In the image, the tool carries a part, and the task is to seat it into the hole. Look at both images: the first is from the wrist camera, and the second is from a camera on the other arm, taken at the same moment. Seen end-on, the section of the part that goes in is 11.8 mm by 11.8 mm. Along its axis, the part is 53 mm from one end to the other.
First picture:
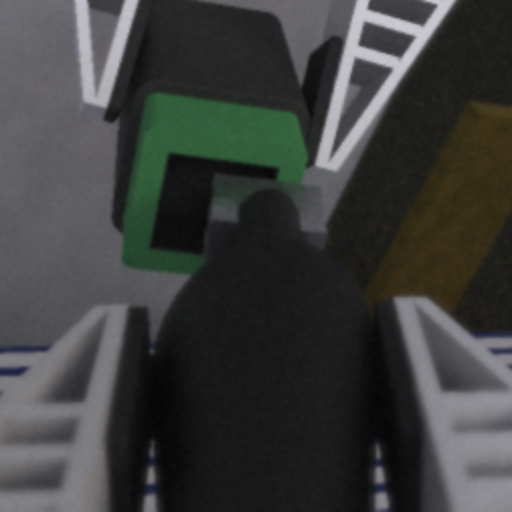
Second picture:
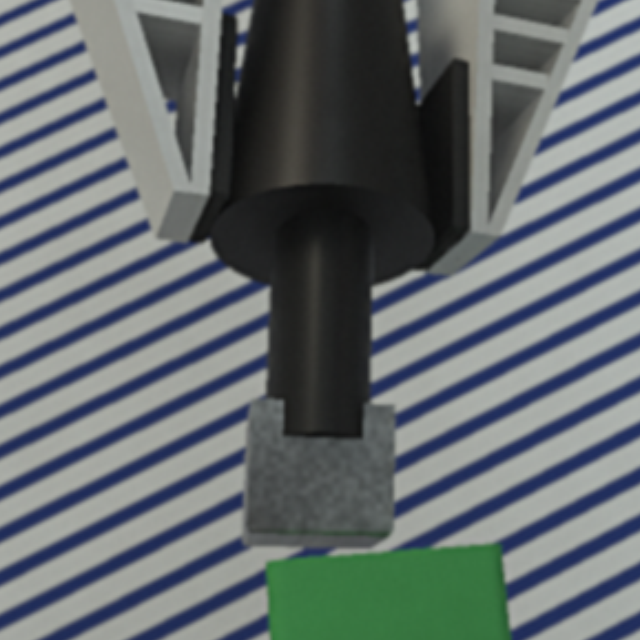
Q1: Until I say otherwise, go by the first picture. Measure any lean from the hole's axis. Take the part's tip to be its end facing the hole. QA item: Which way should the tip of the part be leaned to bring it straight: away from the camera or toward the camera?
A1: The tip should be leaned 3.5° toward the camera.

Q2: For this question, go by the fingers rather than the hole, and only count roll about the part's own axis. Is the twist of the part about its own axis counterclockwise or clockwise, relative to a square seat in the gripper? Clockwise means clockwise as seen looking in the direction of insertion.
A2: clockwise

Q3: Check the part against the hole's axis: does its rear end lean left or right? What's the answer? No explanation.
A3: left

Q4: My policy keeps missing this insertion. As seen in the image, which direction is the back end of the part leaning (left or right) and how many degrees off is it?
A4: Left, 4.3 degrees

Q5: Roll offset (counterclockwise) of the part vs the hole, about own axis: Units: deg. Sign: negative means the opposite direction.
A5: 3.2

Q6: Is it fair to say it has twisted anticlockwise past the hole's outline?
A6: Yes

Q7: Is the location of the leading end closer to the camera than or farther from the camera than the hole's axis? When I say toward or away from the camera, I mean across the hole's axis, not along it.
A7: farther
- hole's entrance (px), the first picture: (213, 208)
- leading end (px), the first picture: (259, 224)
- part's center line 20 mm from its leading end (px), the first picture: (262, 330)
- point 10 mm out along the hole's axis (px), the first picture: (218, 259)
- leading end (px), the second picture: (314, 541)
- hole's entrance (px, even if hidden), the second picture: (376, 564)
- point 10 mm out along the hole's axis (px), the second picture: (367, 449)
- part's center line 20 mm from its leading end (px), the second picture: (320, 313)
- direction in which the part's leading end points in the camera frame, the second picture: [-0.01, 0.97, -0.23]
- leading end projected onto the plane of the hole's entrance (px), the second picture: (315, 569)
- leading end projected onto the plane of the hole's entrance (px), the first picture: (257, 213)

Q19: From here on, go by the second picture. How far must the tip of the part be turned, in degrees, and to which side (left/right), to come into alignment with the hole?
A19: 5.3 degrees, right

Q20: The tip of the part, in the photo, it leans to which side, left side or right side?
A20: left
